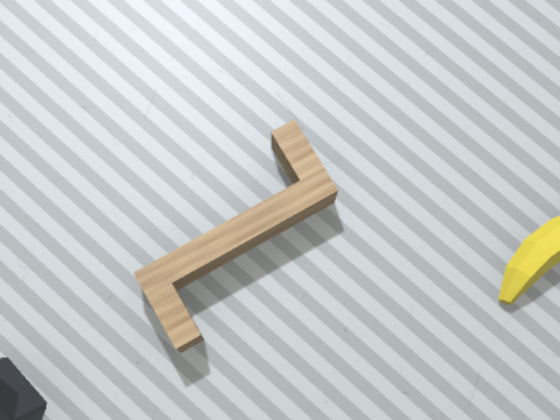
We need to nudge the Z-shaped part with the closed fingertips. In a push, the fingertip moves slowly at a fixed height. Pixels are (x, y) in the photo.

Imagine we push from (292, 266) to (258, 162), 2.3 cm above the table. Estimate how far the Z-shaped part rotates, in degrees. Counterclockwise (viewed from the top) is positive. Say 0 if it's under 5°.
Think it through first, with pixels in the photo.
In the photo, it goes mostly up.
The center of mass is at (237, 236).
The push's line passes right of the center of mass.
Pushing up, right of the center of mass, turns it counterclockwise.
Answer: 29
